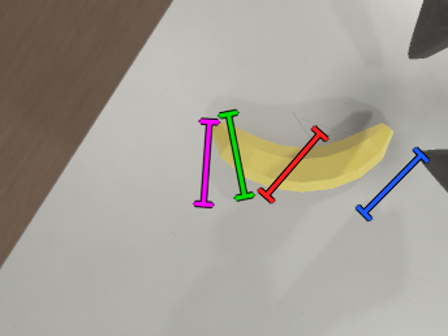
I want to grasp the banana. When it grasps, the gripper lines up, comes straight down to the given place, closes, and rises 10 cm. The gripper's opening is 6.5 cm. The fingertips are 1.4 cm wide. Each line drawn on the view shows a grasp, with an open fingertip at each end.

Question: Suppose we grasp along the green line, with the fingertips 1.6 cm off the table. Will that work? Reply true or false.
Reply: false
